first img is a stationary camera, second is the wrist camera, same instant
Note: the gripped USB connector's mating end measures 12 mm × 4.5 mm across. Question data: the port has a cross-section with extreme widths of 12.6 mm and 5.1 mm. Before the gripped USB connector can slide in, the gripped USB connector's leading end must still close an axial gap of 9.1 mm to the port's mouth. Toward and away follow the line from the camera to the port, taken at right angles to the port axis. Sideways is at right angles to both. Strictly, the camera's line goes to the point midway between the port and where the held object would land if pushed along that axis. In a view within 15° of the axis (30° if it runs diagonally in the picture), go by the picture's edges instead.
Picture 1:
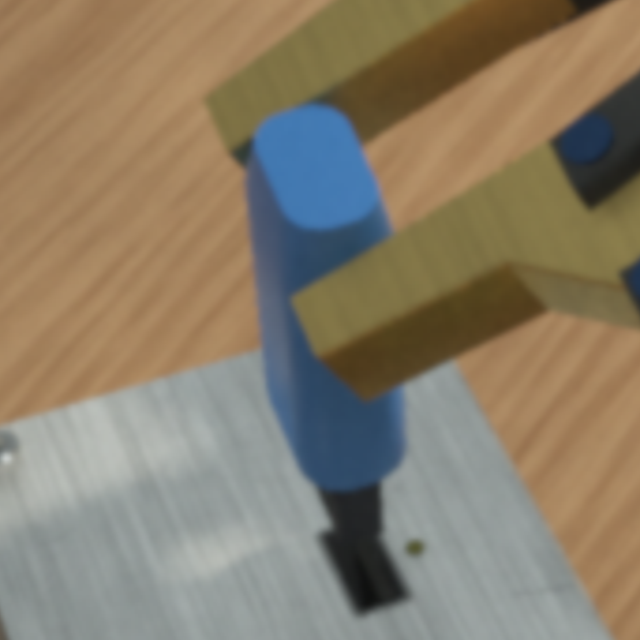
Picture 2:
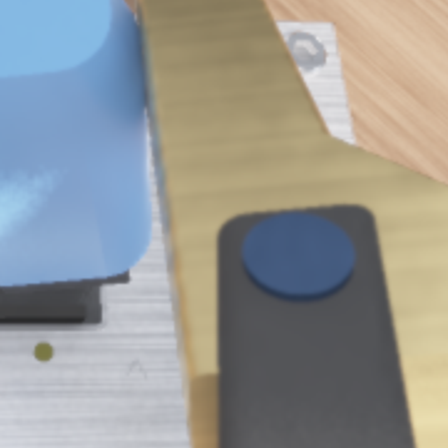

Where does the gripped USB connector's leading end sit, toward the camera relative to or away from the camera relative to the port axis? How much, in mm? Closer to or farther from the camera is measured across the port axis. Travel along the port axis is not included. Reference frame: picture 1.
Away, 1 mm
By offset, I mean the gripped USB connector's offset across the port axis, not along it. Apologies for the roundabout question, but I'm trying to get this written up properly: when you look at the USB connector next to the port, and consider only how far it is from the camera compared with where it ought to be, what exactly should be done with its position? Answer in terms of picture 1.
Move it closer to the camera
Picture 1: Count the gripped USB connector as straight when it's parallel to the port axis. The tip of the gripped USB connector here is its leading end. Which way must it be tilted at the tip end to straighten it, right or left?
right
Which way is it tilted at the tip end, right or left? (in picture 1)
left
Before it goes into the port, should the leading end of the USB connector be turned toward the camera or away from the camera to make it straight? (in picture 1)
toward
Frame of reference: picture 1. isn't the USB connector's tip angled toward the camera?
no
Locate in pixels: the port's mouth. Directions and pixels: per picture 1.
(363, 566)
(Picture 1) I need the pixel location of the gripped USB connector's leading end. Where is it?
(342, 492)
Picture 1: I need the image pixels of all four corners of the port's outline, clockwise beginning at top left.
(319, 534), (368, 519), (408, 598), (358, 614)
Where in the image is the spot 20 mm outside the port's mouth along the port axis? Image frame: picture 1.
(337, 408)
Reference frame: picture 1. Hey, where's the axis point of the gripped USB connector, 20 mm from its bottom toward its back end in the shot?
(332, 368)
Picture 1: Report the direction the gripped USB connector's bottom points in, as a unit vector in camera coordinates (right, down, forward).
[-0.04, 0.63, 0.78]
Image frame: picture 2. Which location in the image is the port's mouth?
(40, 300)
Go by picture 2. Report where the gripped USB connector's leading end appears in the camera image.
(65, 266)
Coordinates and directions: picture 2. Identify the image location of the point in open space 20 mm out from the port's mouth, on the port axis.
(77, 234)
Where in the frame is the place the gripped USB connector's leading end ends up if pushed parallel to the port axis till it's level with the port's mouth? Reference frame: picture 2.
(49, 294)
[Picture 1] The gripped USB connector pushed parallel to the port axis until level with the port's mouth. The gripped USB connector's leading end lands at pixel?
(354, 562)
